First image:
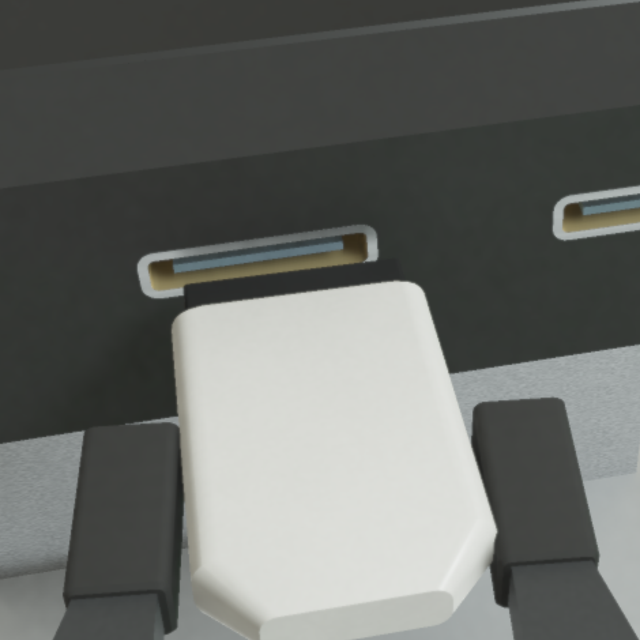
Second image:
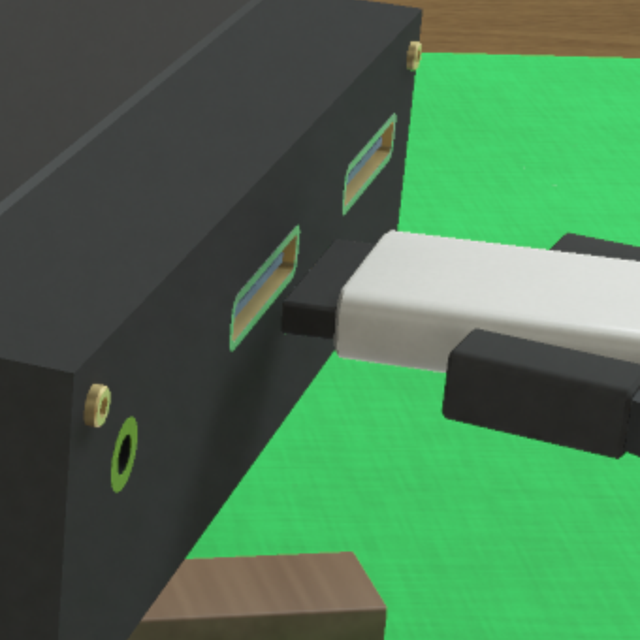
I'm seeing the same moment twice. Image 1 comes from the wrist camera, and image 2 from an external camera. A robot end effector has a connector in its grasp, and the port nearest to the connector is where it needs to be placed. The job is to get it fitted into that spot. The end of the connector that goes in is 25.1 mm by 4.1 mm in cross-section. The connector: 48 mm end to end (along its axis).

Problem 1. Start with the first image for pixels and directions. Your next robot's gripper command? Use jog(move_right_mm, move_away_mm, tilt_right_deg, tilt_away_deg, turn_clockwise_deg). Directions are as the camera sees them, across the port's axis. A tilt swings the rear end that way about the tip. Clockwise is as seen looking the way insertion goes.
jog(-3.5, -0.2, -1, 3, -2)
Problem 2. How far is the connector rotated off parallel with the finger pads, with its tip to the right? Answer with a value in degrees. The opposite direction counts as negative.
-5.9
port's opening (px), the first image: (259, 261)
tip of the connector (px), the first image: (293, 283)
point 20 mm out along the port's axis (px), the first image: (276, 384)
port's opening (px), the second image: (265, 286)
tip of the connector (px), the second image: (308, 284)
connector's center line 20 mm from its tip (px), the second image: (475, 306)
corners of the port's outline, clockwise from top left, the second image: (297, 232), (293, 268), (231, 343), (235, 305)
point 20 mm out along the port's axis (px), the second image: (431, 317)
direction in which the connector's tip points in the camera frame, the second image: [-0.93, -0.13, 0.33]
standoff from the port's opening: 4 mm
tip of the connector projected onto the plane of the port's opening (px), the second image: (273, 277)
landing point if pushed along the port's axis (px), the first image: (289, 258)
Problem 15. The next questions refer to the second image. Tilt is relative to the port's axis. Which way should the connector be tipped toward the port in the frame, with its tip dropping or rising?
rising
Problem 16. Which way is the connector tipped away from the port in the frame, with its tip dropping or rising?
dropping
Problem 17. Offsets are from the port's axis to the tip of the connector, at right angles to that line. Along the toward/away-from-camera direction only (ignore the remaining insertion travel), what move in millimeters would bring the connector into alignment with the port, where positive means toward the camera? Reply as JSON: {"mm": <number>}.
{"mm": 3}
